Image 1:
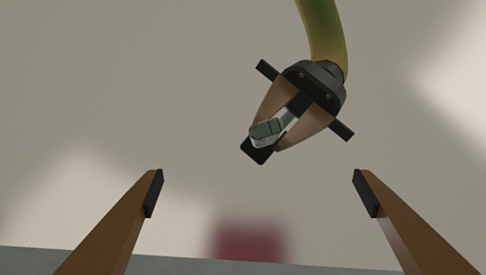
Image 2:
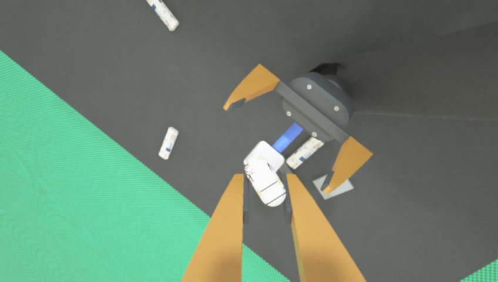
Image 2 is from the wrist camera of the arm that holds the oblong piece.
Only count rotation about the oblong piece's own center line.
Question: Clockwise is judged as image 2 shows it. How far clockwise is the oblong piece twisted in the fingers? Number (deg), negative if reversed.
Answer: -32
